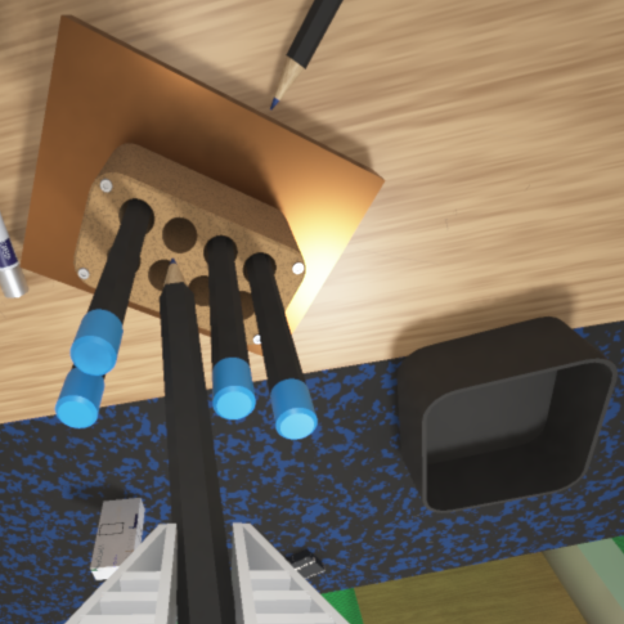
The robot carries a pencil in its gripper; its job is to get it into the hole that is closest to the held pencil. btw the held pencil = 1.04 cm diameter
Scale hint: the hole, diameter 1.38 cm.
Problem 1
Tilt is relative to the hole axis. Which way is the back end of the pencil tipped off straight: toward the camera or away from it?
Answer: The back end is tipped away from the camera.

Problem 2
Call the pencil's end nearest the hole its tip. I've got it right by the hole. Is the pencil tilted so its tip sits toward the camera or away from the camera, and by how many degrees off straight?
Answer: Tip toward the camera, 10.1°

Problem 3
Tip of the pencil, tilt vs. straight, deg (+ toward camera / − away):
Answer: 10.1°

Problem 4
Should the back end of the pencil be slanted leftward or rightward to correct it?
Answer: It should be slanted leftward.

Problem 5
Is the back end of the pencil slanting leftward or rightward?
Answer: It slants rightward.

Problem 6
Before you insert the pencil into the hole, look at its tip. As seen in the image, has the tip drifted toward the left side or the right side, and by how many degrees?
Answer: The left side, 6.4 degrees

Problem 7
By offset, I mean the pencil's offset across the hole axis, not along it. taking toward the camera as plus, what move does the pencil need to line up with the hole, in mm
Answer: -5.7 mm

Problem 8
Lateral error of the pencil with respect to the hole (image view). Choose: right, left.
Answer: Left

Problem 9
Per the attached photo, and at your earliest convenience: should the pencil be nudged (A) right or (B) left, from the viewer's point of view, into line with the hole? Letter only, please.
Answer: A
